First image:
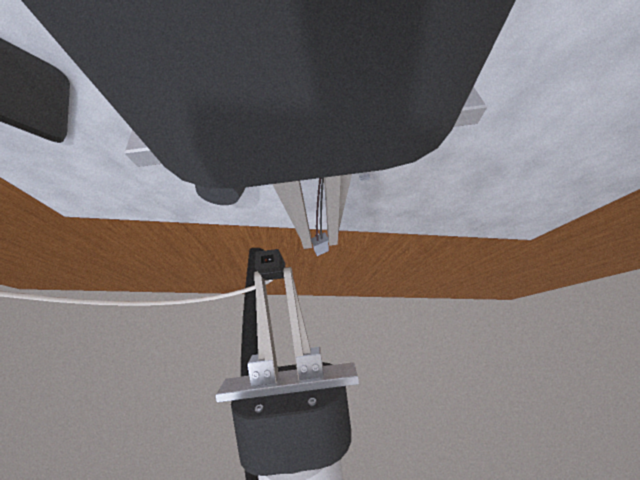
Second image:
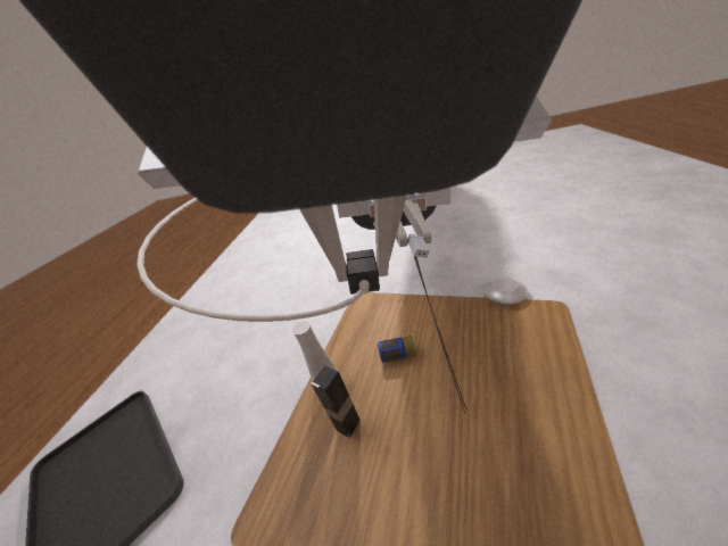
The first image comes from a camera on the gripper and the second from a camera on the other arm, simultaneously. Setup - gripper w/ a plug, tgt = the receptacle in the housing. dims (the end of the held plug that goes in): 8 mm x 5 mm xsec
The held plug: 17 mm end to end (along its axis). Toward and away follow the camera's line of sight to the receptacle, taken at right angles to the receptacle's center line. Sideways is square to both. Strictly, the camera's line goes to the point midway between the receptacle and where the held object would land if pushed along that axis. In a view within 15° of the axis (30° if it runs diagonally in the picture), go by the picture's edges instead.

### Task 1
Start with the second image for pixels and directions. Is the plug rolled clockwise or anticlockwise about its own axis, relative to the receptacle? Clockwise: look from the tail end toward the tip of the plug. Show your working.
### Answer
Across its tip, its midline runs from (415, 252) to (428, 254)
Matched to the receptacle, that would run from (415, 254) to (428, 252)
So it's rolled about 18° anticlockwise
Answer: anticlockwise
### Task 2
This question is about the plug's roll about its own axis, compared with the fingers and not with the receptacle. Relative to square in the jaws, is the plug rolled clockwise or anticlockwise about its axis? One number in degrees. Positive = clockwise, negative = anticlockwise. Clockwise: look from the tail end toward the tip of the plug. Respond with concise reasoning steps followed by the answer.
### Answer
Across its tip, its midline runs from (415, 252) to (428, 254)
Square in the fingers, that would run from (415, 254) to (428, 252)
So it's rolled about 18° anticlockwise
Answer: -18
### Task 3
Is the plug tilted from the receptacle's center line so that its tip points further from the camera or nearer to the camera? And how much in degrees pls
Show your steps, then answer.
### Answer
Tip at (421, 253)
10 mm back along its center line: (417, 245)
If it were straight, that would be at (417, 245)
The difference has a component of 0.8 px nearer to the camera
At about 1.46 px/mm, that's 0.8 / 1.46 = 0.5 mm
Its tail end leans asin(0.5 / 10) = 3° that way, so its tip points further from the camera
Answer: 3° further
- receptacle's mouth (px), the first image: (267, 259)
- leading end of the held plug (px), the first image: (321, 250)
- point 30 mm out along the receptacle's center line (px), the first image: (253, 237)
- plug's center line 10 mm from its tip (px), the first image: (320, 244)
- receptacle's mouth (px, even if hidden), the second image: (360, 260)
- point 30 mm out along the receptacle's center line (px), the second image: (357, 238)
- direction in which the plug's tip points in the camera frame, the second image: [0.09, 0.56, -0.82]
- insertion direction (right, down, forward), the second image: [0.07, 0.52, -0.85]
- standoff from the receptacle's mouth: 0.4 mm
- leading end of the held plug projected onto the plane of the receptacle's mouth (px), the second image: (422, 253)
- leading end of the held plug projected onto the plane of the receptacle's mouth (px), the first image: (321, 250)
